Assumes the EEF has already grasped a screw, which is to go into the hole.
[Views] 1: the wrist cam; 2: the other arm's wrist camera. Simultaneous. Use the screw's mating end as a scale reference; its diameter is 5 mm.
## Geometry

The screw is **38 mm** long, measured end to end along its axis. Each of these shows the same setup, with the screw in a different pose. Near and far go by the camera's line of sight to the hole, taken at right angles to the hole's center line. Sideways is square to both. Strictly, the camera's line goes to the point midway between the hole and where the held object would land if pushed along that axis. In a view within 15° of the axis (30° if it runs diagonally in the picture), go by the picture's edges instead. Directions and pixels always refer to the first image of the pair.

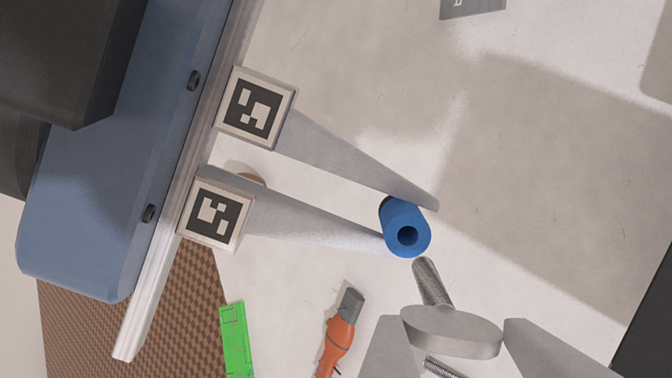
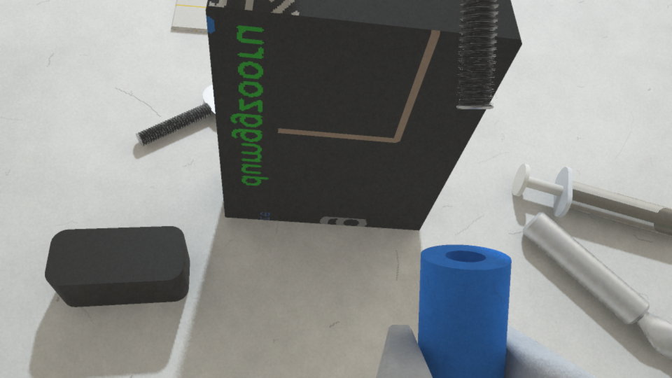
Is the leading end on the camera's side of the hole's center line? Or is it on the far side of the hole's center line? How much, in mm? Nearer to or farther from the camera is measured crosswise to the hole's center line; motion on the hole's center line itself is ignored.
Far side, 1.3 mm
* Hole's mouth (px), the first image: (407, 235)
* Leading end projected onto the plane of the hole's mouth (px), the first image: (411, 239)

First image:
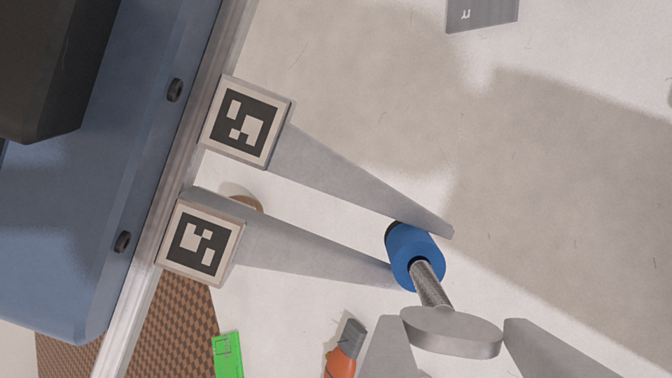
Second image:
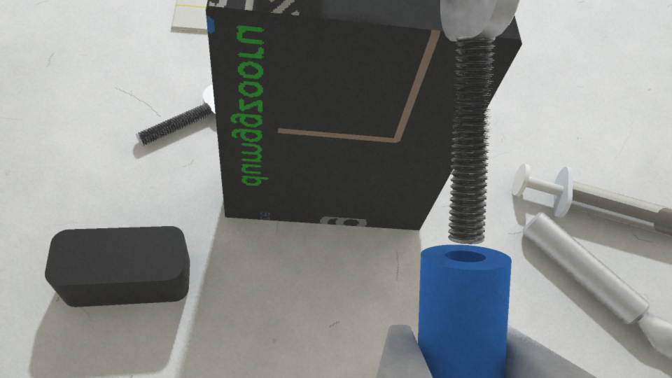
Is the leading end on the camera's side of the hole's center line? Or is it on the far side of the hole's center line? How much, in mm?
0.0 mm
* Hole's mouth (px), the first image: (419, 267)
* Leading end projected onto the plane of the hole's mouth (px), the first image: (419, 267)

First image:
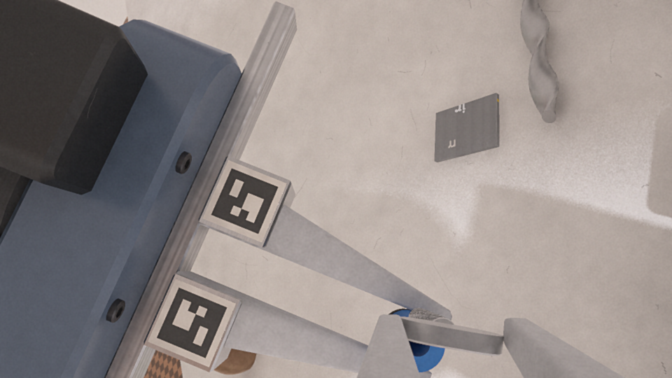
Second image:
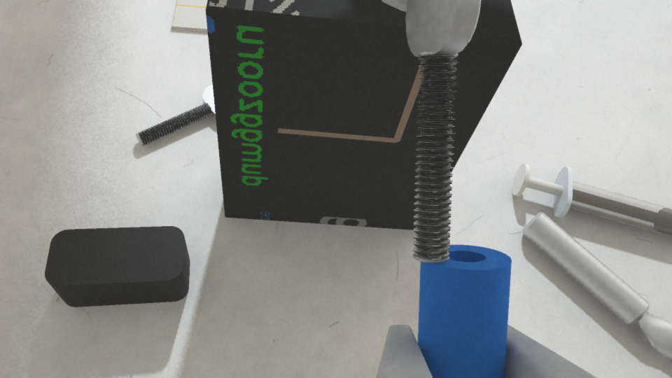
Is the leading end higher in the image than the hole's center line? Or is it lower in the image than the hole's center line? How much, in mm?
Higher, 5.2 mm
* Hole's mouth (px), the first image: (417, 343)
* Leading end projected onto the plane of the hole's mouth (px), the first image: (419, 319)

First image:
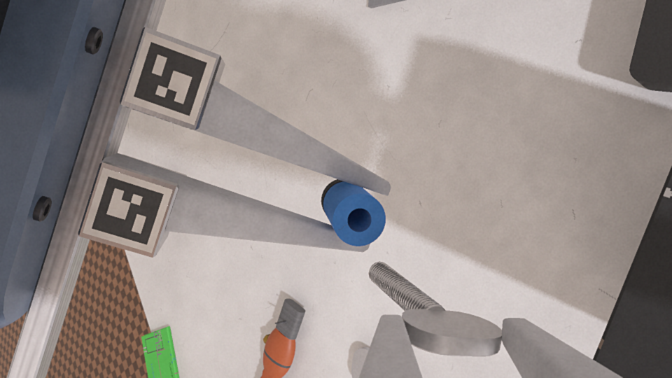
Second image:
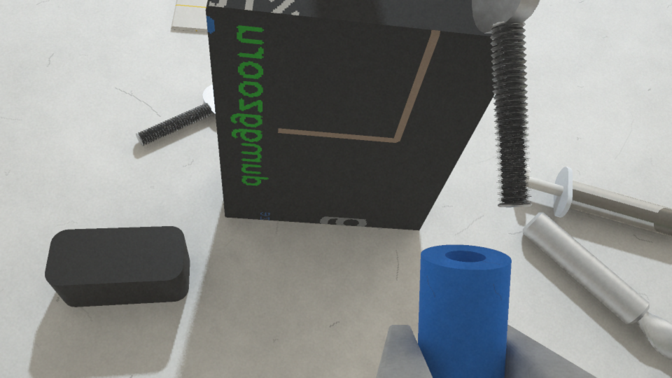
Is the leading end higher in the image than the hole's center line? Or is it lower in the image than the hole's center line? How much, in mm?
Lower, 10.4 mm
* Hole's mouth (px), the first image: (359, 220)
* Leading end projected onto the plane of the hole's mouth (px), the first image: (373, 264)

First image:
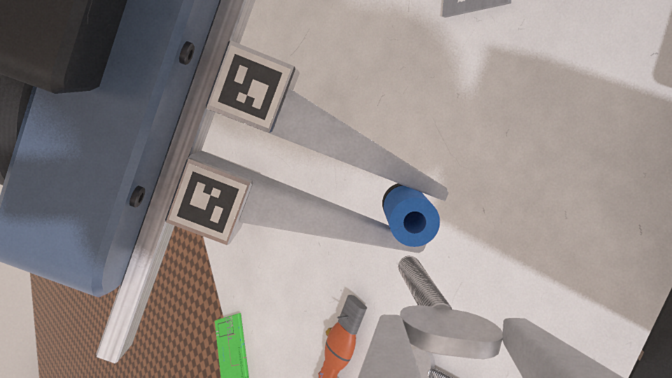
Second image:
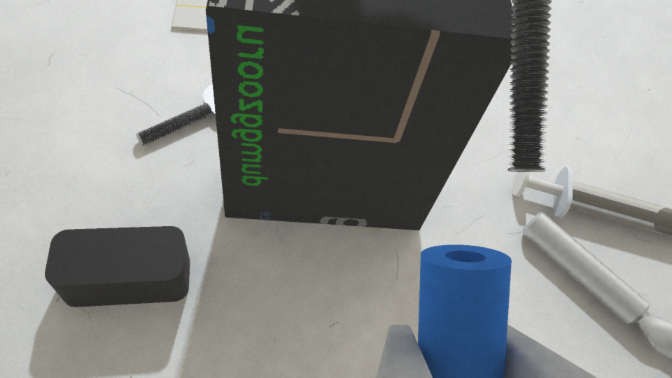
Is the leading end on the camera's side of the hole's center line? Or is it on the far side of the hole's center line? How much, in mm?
Far side, 5.2 mm
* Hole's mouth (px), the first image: (414, 222)
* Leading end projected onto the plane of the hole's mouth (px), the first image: (403, 251)

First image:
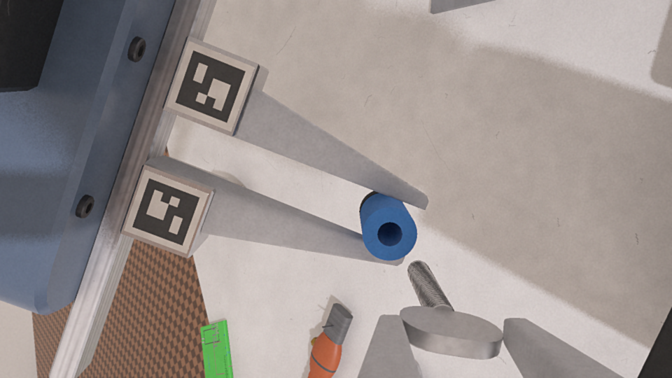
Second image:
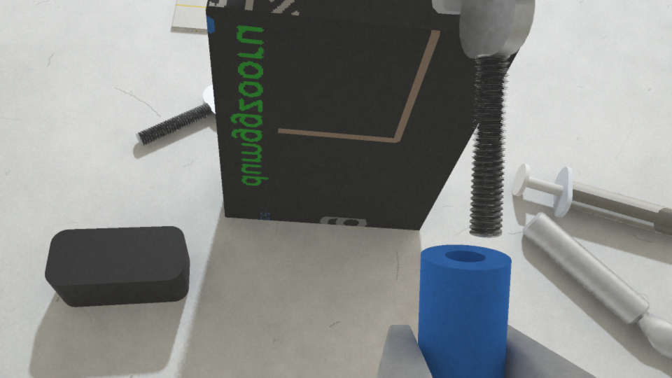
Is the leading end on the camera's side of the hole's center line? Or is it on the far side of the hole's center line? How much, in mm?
Far side, 9.7 mm
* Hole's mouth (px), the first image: (389, 234)
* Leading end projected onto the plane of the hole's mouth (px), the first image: (417, 269)
